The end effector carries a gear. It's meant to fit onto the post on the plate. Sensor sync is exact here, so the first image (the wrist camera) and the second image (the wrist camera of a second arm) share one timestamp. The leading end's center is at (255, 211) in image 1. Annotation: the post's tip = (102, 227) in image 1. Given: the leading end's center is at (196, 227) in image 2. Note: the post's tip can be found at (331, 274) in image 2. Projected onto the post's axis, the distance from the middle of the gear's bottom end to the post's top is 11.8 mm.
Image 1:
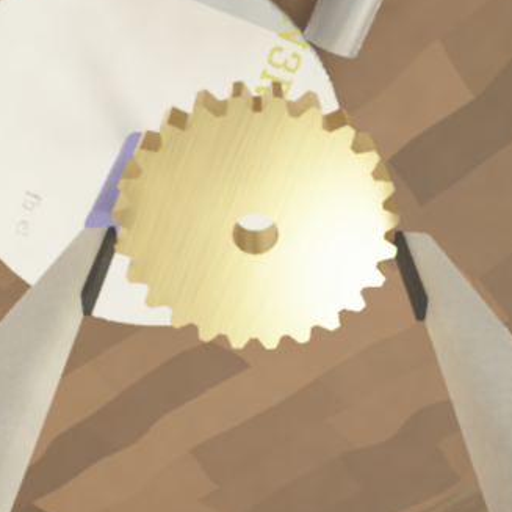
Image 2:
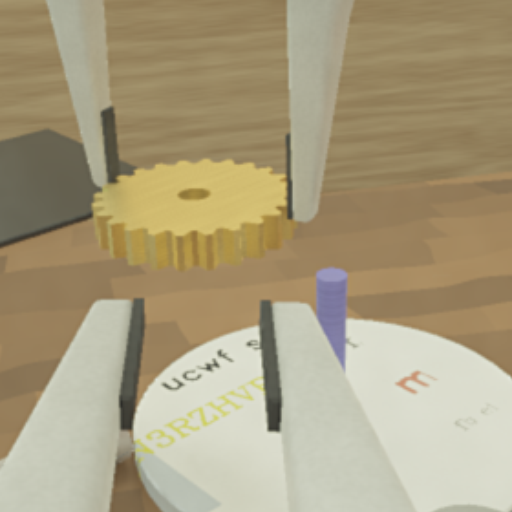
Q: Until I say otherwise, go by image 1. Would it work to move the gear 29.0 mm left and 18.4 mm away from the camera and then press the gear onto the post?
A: Yes. It's already straight, so go ahead.
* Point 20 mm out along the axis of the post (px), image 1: (79, 279)
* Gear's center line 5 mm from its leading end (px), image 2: (195, 209)
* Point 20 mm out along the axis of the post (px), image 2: (332, 201)
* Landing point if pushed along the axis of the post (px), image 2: (198, 268)
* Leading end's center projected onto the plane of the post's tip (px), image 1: (255, 184)
